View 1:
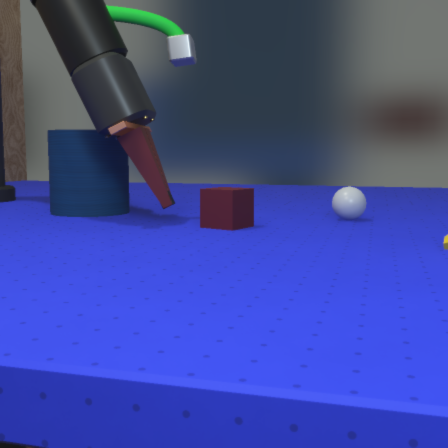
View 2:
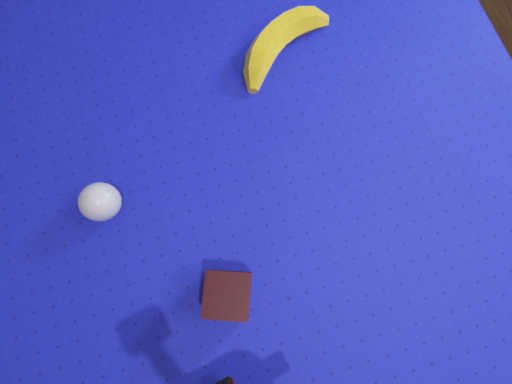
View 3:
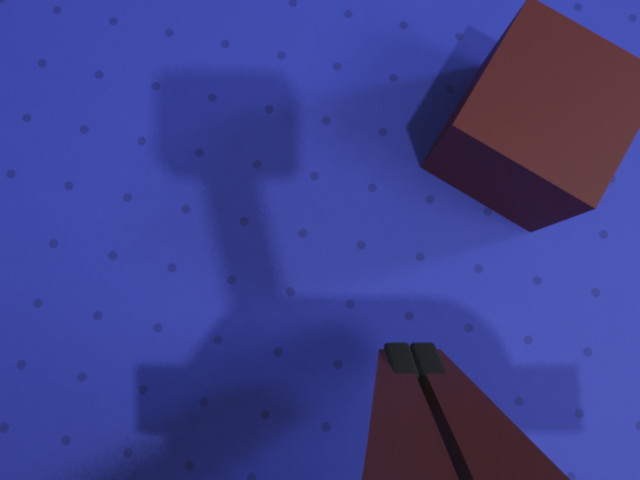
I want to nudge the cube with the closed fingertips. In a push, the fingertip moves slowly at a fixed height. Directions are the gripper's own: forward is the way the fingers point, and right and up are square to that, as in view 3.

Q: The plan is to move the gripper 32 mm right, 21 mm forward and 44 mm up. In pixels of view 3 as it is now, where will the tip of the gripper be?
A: [533, 163]

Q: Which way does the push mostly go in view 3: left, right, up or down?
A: up

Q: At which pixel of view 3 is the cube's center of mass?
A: [530, 126]

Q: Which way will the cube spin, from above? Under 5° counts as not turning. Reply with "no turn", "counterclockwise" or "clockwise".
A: counterclockwise

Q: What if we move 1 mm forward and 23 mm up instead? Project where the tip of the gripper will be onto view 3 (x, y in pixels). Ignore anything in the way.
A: [413, 271]
